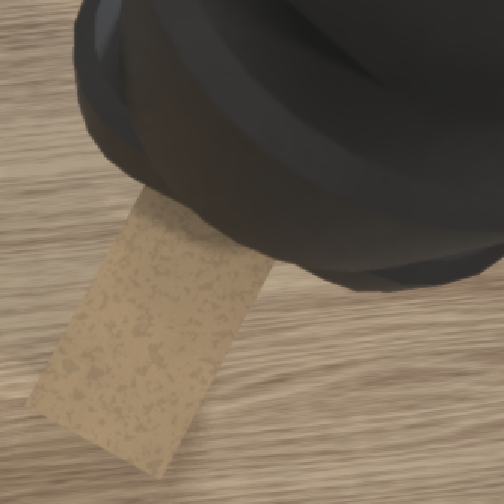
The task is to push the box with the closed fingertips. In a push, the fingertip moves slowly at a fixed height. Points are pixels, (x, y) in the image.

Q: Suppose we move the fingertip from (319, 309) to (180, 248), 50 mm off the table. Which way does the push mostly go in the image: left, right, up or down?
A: left

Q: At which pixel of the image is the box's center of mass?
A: (143, 329)

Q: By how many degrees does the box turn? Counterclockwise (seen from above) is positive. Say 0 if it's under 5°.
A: 38
